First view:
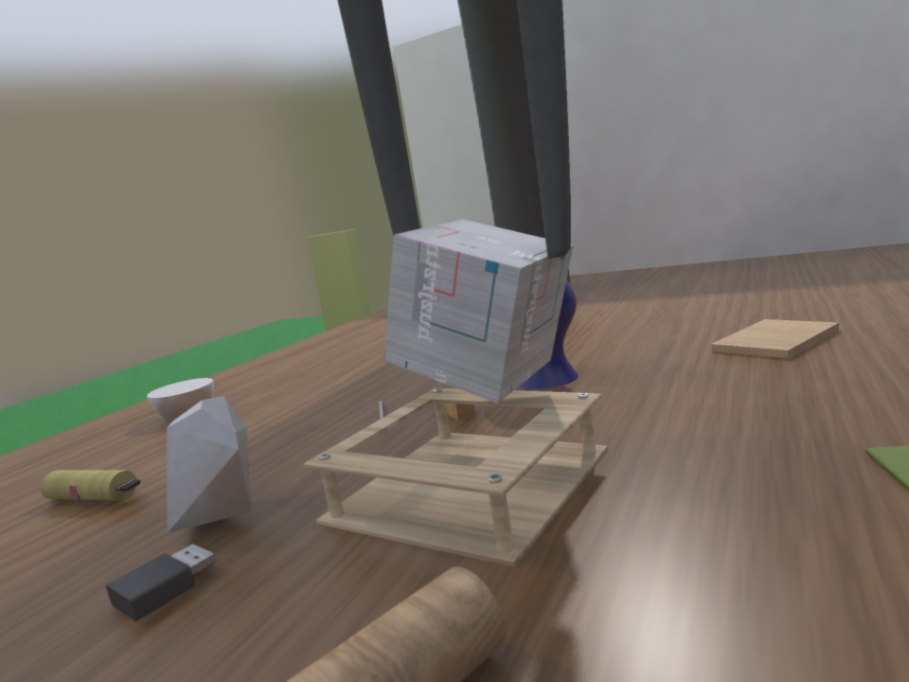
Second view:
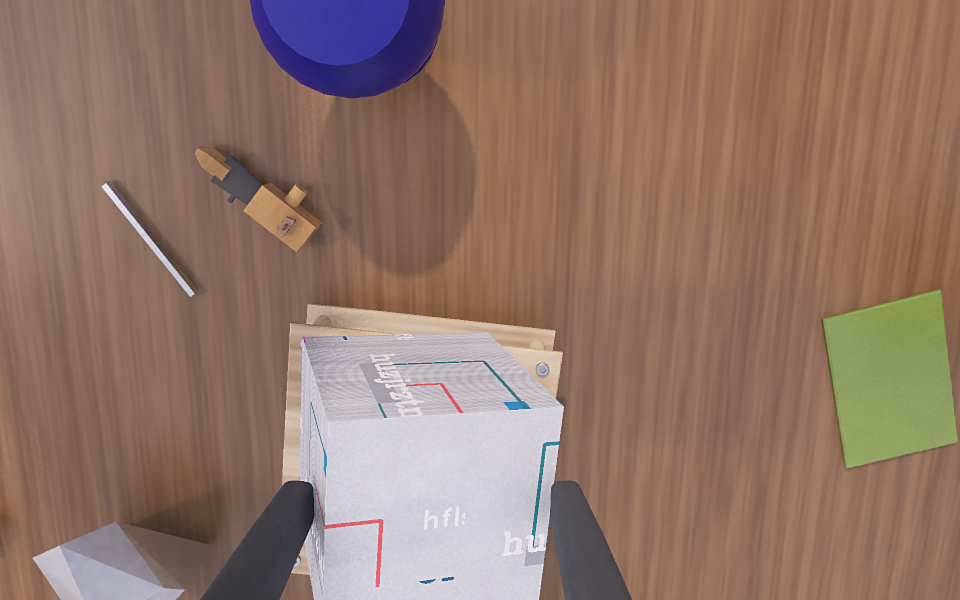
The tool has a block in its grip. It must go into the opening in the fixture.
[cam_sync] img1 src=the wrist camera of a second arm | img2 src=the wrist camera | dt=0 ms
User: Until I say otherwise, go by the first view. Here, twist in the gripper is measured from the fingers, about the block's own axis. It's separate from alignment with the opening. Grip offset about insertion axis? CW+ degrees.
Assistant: +5°
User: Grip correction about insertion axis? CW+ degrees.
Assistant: -5°
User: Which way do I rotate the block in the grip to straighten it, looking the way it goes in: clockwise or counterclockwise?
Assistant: counterclockwise
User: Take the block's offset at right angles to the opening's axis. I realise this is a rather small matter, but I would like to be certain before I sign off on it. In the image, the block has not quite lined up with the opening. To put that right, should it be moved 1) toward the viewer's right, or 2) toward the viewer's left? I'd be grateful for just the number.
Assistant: 2
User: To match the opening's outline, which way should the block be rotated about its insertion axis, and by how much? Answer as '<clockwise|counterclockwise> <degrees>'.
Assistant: clockwise 2
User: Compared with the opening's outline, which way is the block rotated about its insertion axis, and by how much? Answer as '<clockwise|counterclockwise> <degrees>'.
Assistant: counterclockwise 2
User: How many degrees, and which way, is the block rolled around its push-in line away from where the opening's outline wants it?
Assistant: 2° counterclockwise.
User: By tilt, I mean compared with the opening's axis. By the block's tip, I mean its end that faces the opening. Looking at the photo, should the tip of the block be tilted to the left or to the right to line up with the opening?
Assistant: To the right.
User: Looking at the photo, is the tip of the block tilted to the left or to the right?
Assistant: To the left.
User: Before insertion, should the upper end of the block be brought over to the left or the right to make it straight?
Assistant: left
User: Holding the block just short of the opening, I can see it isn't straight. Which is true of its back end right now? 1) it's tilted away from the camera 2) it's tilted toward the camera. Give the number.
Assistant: 2
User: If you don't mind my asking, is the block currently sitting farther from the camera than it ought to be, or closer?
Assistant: farther
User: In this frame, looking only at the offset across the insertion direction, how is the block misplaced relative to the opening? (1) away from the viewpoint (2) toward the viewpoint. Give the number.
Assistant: 1
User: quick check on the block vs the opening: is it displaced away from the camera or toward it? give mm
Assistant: away from the camera, 22 mm
